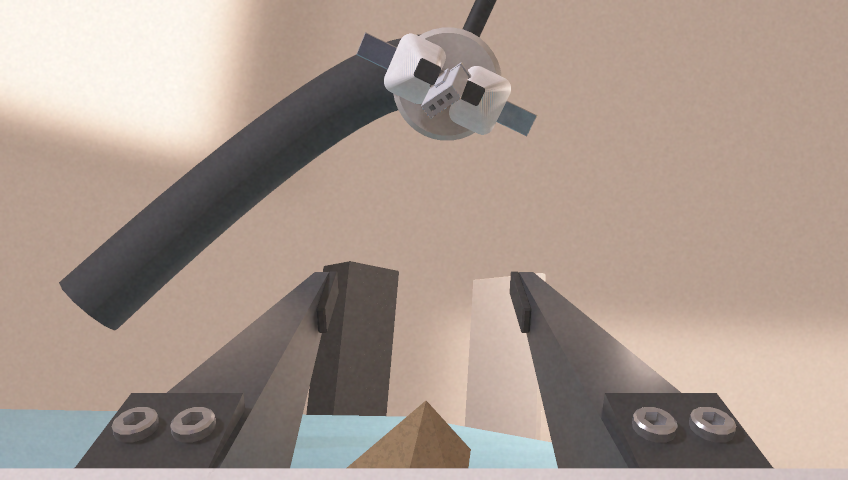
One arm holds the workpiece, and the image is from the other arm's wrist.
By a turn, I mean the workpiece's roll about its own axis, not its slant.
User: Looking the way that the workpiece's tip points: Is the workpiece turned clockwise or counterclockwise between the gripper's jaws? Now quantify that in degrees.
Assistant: counterclockwise, 30°
